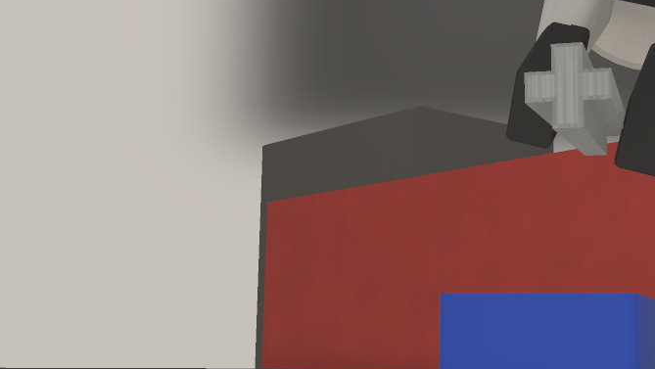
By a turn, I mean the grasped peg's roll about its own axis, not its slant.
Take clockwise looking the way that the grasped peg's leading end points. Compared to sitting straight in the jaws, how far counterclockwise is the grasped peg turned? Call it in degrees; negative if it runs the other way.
-16
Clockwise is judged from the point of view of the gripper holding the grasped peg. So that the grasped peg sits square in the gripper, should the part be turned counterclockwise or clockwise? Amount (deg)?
16° counterclockwise
